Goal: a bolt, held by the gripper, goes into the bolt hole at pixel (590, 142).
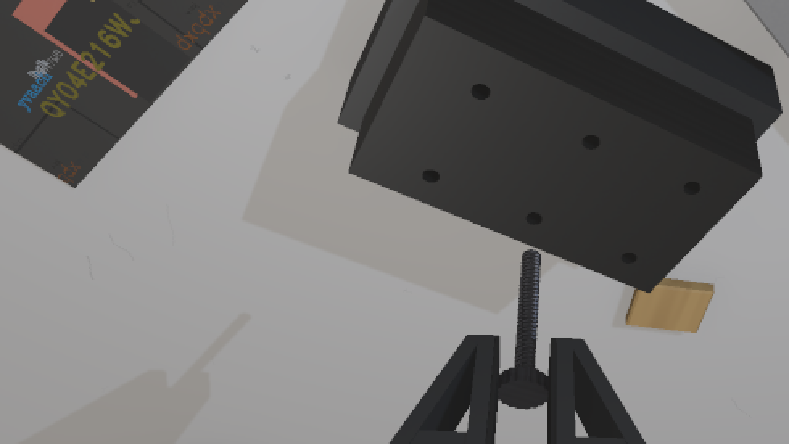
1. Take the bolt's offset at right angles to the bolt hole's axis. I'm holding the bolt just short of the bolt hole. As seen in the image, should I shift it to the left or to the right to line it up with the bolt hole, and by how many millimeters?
To the right, 9.2 mm
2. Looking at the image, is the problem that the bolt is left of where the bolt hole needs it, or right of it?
It's left of it.
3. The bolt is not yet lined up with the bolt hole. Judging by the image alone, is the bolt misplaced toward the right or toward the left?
Toward the left
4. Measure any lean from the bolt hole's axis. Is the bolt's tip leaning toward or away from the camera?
It's leaning toward the camera.
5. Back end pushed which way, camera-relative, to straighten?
Toward the camera.
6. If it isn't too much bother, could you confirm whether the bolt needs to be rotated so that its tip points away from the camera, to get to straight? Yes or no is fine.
Yes
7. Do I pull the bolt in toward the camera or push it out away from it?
Push it out away from the camera, 6.8 mm.
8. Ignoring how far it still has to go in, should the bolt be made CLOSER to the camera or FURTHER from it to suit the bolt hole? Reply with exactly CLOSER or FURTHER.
FURTHER
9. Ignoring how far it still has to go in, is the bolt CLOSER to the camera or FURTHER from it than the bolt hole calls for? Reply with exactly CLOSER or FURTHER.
CLOSER
